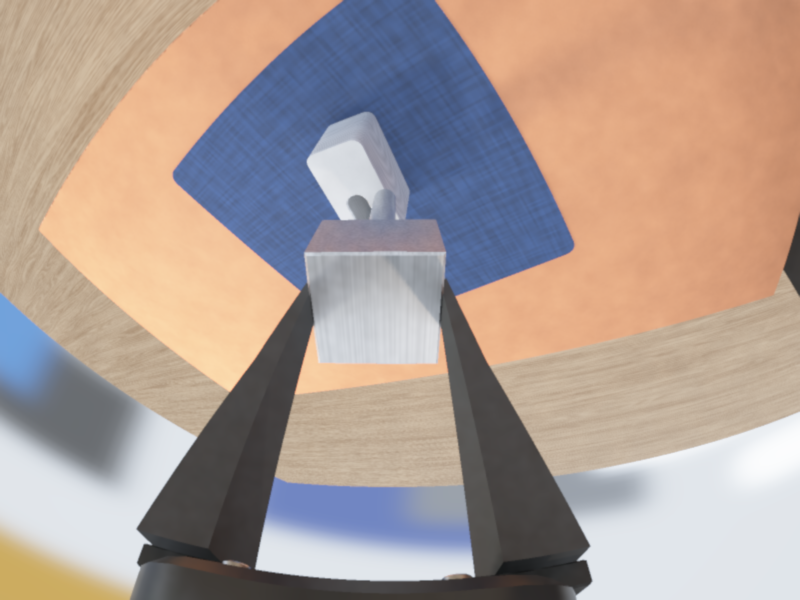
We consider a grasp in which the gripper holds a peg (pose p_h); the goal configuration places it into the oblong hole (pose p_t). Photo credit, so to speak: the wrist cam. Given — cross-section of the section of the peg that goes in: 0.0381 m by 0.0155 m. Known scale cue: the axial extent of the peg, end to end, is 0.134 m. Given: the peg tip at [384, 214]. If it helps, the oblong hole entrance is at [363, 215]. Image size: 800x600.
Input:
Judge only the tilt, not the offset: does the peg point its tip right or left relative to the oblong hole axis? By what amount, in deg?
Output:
Left, 1°
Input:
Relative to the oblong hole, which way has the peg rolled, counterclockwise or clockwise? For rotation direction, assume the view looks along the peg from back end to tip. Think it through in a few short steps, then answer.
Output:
Across its tip, its midline runs from [374, 214] to [395, 214]
Matched to the oblong hole, that would run from [374, 218] to [394, 210]
So it's rolled about 21° clockwise
Final answer: Clockwise
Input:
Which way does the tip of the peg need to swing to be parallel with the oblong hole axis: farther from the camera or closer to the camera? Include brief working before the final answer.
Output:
If it were straight, the peg would be seen about 37° from end-on
It's seen about 17° from end-on
Its back end leans 37 - 17 = 20° closer to the camera, so its tip points farther from the camera
Final answer: Closer
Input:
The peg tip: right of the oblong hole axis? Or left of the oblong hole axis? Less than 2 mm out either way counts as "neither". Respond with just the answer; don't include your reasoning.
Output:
Right
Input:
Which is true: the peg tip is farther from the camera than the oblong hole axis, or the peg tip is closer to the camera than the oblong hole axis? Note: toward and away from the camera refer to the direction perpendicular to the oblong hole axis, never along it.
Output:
Closer
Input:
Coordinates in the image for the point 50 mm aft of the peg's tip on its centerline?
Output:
[382, 238]
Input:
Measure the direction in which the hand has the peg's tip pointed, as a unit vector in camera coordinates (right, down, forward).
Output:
[-0.01, -0.50, 0.87]
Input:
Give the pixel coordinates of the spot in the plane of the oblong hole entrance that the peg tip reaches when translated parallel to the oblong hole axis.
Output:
[387, 203]
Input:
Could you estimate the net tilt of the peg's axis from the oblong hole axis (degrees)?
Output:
20°
